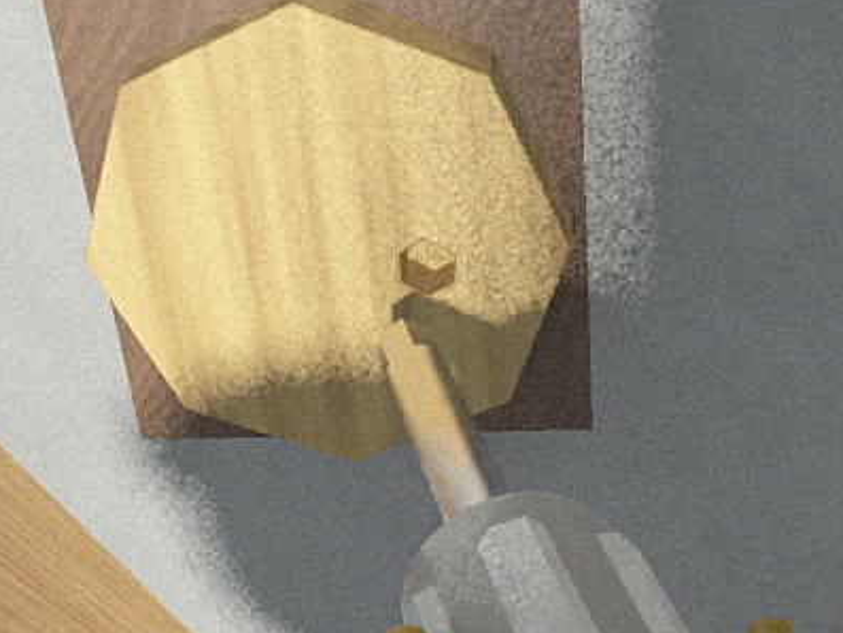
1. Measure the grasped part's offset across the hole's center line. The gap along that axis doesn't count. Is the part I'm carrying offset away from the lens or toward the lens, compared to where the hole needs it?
It's offset away from the lens.
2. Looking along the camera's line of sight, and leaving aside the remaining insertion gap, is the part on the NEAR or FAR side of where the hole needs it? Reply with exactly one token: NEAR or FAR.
FAR
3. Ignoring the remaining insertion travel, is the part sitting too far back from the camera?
Yes.
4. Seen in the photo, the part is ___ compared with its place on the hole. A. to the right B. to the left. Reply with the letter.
B
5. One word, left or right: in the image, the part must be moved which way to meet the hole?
right
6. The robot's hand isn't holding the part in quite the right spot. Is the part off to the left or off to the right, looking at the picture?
It's off to the left.
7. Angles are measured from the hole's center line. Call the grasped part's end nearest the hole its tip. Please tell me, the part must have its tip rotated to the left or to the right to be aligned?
To the right.
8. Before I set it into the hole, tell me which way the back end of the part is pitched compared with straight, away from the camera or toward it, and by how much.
Toward the camera by 5°
